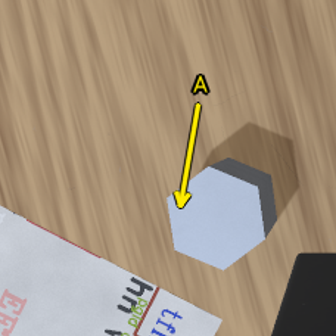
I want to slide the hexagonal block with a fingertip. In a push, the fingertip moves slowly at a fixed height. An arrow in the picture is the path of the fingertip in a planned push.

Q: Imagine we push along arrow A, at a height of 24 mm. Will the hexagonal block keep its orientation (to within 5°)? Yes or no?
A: No
